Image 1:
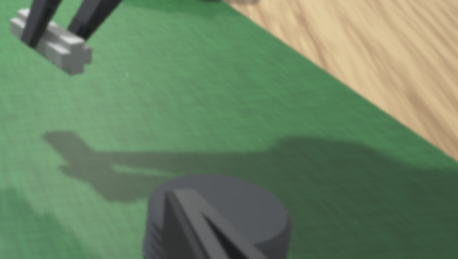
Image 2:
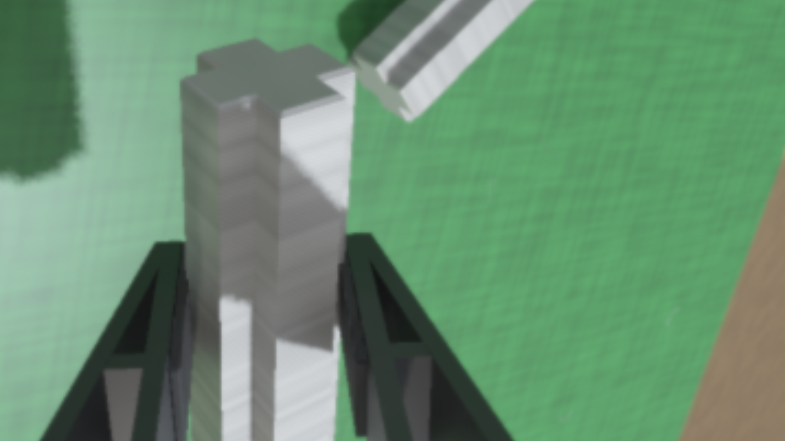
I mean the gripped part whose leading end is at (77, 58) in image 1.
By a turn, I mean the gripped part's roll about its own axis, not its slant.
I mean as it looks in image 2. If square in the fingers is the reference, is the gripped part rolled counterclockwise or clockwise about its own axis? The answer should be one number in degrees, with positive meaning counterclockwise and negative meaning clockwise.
31
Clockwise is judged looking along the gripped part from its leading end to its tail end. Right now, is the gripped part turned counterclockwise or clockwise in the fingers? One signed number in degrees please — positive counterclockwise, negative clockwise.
31
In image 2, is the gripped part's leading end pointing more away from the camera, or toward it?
Toward
